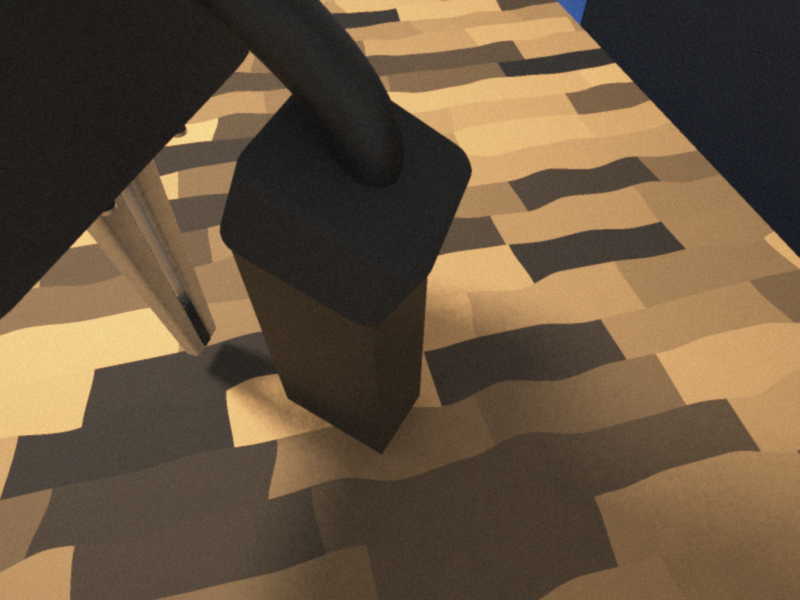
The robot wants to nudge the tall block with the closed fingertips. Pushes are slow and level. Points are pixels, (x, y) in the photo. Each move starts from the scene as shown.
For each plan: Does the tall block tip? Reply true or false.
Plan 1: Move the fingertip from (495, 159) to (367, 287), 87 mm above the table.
true
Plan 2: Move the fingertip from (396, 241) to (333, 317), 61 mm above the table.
true
